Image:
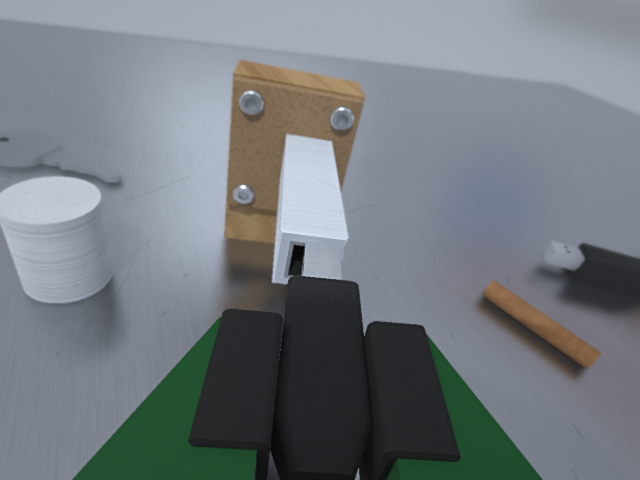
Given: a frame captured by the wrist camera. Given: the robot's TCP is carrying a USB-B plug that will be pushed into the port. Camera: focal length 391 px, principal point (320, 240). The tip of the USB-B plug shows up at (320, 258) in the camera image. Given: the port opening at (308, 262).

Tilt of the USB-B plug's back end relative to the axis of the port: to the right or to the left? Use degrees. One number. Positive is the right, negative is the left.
-3
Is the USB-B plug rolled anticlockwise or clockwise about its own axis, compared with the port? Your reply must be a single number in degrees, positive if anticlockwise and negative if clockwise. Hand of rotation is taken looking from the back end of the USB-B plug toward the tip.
4
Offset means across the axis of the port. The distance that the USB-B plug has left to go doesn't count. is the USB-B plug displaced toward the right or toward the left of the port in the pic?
toward the right
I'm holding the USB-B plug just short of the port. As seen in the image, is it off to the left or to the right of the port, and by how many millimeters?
To the right, 2.6 mm
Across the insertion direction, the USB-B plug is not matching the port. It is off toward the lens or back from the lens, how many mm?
Toward the lens, 1.1 mm.
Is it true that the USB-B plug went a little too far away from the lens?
No
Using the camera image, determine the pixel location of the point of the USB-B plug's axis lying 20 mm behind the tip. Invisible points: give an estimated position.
(320, 333)
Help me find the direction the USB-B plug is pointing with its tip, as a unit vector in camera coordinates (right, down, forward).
[0.01, -0.60, 0.80]
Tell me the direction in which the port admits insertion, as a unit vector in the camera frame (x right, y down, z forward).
[-0.04, -0.60, 0.80]
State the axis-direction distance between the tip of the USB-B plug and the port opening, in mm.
0.3
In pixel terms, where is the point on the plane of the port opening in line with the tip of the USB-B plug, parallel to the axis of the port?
(320, 257)
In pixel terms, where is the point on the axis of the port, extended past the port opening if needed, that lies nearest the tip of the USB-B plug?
(308, 263)
